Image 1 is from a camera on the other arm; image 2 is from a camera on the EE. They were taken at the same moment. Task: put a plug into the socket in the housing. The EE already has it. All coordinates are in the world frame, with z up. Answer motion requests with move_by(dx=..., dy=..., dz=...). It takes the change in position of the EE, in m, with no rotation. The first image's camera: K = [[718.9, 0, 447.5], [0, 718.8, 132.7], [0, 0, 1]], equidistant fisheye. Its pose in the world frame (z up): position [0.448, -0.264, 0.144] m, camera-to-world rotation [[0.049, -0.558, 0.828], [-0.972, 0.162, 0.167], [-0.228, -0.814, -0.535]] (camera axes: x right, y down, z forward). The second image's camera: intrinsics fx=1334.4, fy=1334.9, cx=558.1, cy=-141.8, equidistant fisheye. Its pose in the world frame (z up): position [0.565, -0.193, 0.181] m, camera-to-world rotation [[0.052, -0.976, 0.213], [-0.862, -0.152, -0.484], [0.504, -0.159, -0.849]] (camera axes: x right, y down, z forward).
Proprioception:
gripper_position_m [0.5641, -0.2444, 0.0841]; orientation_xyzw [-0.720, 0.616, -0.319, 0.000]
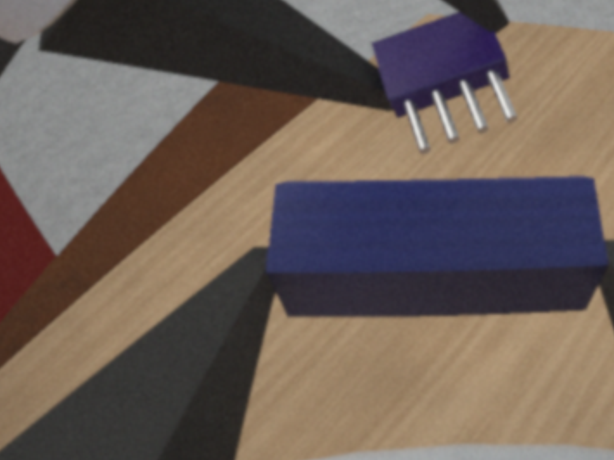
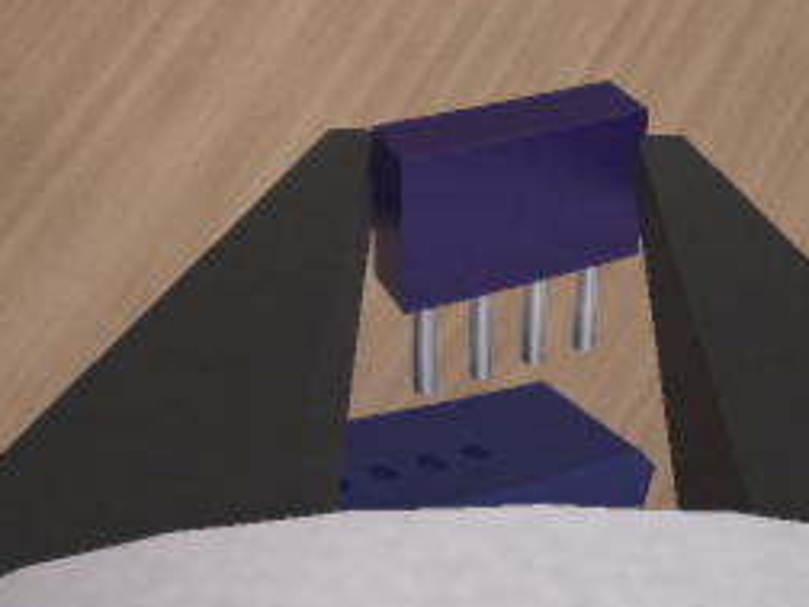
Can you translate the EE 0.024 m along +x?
move_by(dx=0.0240, dy=0.0000, dz=0.0000)
